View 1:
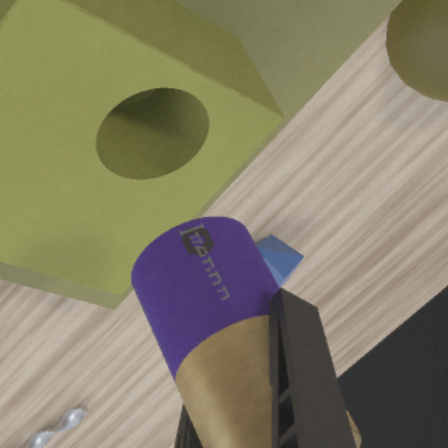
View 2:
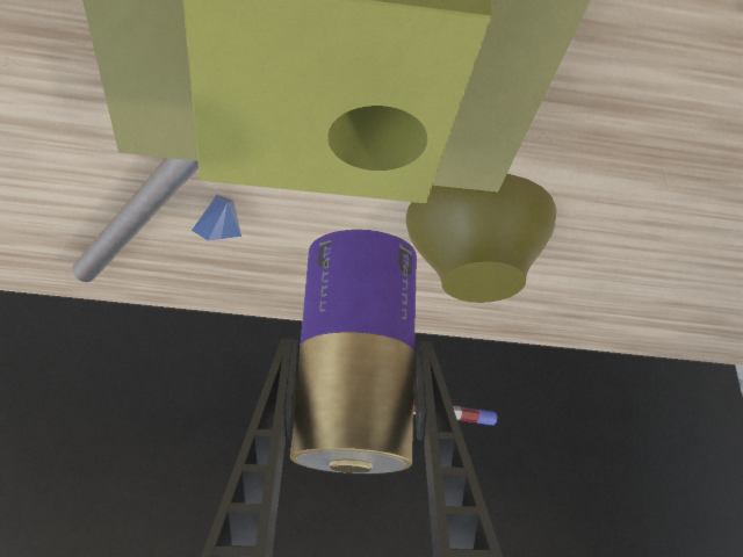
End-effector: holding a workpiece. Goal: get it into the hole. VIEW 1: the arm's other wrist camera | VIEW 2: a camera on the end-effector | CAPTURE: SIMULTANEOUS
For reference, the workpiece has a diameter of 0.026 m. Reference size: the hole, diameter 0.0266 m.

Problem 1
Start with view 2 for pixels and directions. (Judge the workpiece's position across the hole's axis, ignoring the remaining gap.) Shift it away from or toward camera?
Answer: Away
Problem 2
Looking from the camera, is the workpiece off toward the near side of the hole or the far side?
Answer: Near side
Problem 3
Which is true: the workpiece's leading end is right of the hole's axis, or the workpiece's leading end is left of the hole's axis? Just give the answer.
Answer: Left
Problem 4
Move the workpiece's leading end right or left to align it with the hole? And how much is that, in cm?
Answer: 0.29 cm right
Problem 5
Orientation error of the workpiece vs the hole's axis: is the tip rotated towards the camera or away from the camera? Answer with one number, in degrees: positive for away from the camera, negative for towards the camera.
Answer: -5.1
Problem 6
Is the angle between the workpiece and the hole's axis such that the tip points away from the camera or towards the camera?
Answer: Towards
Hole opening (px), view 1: [153, 135]
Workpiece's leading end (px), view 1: [191, 259]
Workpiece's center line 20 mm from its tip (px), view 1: [229, 336]
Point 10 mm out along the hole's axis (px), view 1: [166, 164]
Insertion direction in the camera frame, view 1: [-0.35, -0.73, 0.59]
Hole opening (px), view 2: [377, 140]
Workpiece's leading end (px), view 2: [362, 253]
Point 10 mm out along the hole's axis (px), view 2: [376, 170]
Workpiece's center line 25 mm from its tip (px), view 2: [357, 352]
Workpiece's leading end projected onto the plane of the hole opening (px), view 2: [366, 135]
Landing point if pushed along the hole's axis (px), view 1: [141, 143]
